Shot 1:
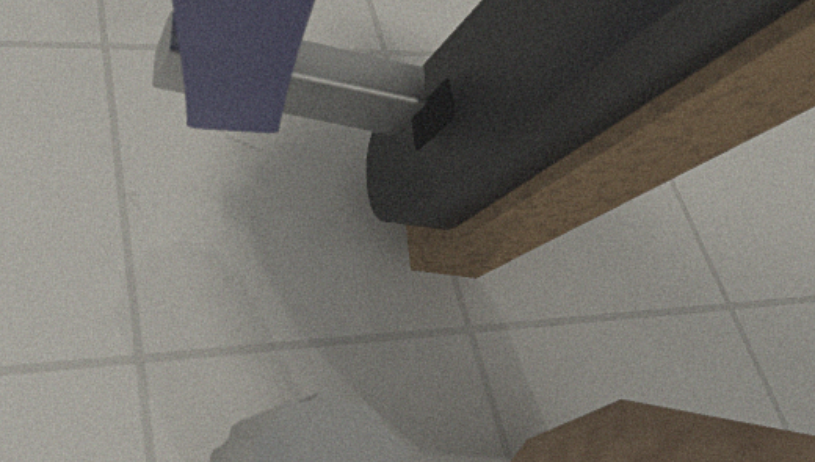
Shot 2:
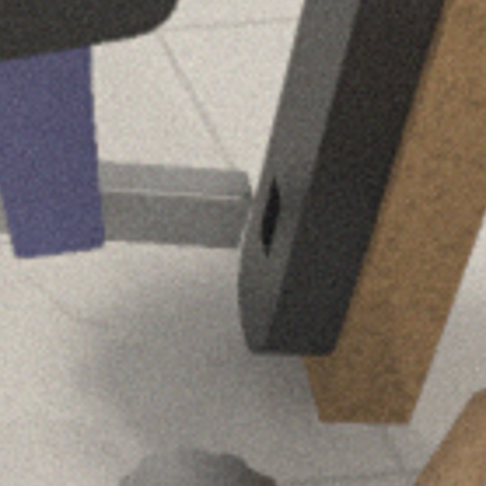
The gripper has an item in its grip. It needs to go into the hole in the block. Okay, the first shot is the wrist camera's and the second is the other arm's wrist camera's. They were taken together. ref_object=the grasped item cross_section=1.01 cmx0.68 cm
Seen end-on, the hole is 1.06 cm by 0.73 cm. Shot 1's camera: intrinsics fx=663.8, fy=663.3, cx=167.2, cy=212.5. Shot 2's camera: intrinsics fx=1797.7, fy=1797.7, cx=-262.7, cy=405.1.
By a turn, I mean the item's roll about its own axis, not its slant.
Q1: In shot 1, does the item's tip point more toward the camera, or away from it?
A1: away
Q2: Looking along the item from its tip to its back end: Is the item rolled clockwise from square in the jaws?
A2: no
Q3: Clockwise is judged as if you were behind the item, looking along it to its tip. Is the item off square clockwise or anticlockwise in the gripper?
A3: clockwise
